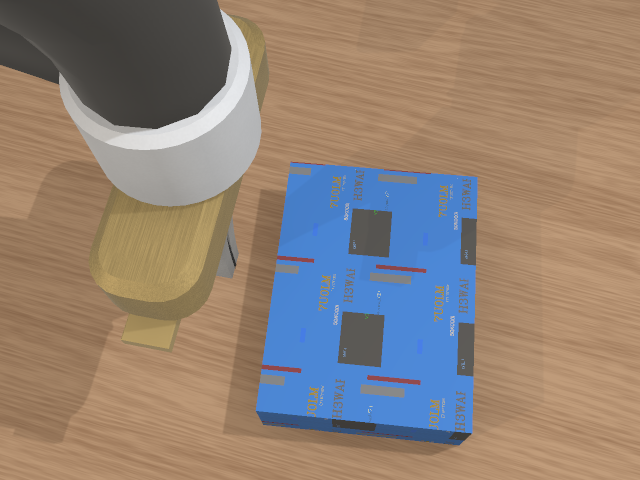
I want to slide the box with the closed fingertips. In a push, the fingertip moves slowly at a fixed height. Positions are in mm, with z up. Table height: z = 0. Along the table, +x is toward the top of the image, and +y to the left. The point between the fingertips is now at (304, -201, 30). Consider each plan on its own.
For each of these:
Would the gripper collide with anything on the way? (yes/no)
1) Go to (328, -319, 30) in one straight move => yes
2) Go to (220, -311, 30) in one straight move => yes
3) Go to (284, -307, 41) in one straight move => yes
